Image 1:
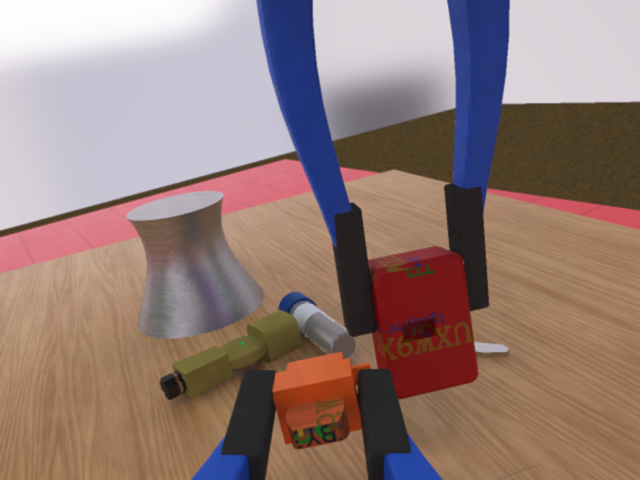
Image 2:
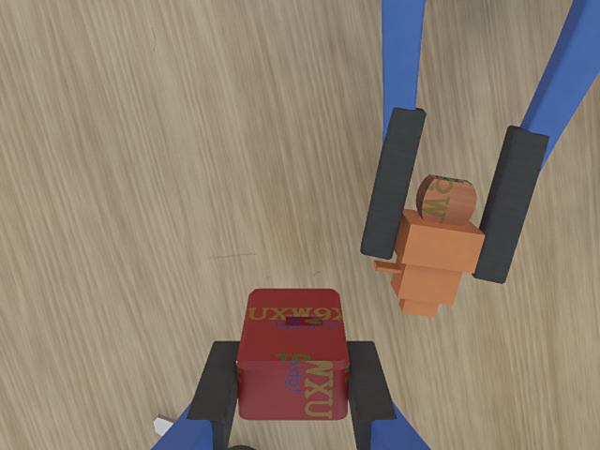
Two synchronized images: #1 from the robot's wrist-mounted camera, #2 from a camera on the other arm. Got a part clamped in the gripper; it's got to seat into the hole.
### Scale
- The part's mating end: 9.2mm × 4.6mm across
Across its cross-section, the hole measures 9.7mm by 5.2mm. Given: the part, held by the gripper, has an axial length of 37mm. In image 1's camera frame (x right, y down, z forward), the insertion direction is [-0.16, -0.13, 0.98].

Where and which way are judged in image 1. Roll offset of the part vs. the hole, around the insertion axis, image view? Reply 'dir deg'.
ccw 3

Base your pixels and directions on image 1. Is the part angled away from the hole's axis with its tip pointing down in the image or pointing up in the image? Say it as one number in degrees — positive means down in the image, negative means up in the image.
-4

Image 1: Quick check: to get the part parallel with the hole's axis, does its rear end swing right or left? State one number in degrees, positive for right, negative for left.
9

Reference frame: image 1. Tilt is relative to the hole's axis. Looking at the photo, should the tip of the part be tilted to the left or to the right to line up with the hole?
To the left.

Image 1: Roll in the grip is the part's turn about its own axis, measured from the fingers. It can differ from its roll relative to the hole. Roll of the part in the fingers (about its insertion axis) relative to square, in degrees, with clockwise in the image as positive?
-12°

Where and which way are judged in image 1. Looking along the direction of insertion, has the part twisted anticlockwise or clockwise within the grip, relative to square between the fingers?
anticlockwise

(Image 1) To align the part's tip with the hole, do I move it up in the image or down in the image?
Up

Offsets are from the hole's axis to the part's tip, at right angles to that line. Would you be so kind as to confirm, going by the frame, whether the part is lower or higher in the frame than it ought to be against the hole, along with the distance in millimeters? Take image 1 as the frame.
Lower, 7.9 mm

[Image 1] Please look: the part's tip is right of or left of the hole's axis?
Left

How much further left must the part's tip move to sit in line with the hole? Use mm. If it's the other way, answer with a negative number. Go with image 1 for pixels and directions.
-29.5
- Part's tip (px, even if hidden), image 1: (318, 364)
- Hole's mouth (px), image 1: (419, 331)
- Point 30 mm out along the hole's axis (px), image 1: (460, 367)
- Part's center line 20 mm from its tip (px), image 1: (318, 398)
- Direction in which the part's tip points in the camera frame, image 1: [0.00, -0.21, 0.98]
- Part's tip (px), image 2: (416, 311)
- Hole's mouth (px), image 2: (304, 320)
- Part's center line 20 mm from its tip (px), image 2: (434, 243)
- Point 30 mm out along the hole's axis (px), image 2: (304, 213)
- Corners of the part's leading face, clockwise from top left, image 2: (399, 305), (429, 309), (434, 317), (402, 313)
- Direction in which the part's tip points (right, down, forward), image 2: [-0.17, 0.94, 0.31]
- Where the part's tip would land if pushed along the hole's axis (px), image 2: (416, 314)
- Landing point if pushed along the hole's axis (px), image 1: (317, 363)

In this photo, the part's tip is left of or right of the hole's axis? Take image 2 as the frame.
Right

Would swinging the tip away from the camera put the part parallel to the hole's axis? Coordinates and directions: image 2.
Yes

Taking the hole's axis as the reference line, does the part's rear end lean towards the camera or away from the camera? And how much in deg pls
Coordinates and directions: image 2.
Away, 4°
